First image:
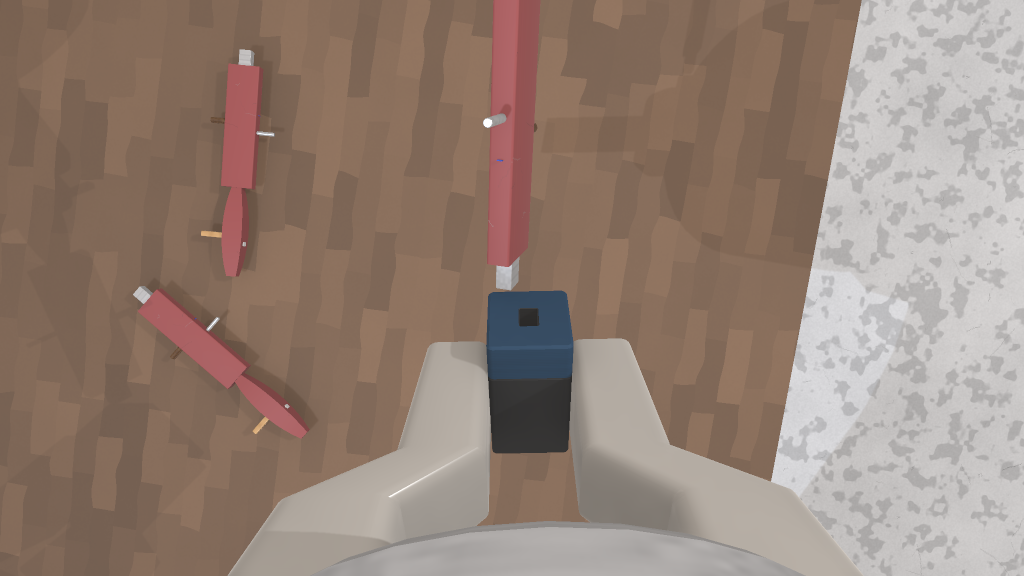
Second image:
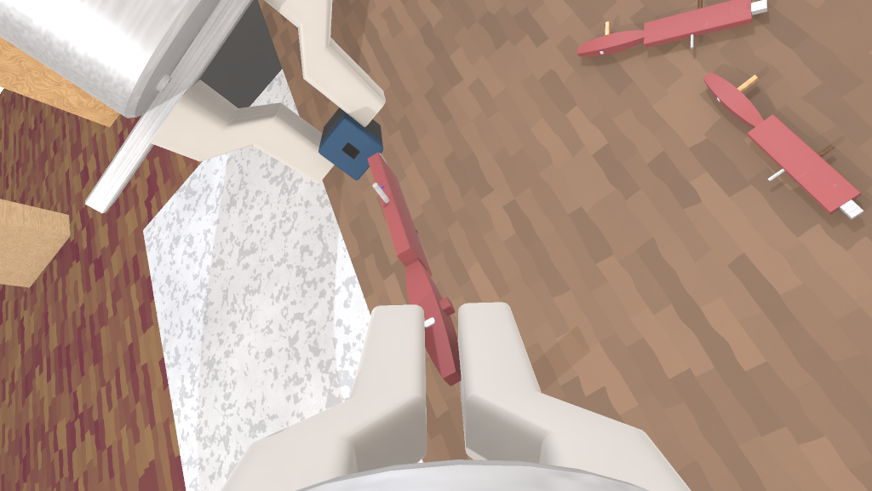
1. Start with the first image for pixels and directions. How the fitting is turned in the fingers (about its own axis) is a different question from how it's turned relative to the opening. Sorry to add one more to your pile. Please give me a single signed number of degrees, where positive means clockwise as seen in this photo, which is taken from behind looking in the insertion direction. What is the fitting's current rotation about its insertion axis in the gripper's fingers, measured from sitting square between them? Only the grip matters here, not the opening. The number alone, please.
-27
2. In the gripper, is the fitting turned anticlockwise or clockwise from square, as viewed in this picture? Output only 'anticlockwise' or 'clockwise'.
anticlockwise
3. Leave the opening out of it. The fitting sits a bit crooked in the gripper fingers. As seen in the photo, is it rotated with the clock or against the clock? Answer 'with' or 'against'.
against
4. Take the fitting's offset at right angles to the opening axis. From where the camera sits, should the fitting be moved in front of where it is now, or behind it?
in front
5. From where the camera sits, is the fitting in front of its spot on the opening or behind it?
behind
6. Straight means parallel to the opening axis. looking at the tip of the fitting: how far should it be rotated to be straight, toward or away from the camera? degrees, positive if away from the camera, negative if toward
+14°
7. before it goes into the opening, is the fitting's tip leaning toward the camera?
yes
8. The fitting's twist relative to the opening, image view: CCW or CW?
CW
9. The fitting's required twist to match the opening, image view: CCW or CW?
CCW
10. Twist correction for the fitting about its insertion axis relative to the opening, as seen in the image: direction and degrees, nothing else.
counterclockwise 18°
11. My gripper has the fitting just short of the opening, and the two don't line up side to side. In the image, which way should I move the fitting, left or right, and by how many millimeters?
Right, 3.4 mm
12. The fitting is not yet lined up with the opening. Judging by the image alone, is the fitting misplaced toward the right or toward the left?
Toward the left
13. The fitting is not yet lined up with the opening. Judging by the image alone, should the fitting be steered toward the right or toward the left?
Toward the right
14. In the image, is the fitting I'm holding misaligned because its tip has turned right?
No
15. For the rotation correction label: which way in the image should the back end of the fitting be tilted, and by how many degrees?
Left, 3°
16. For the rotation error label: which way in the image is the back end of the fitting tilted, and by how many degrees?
Right, 3°
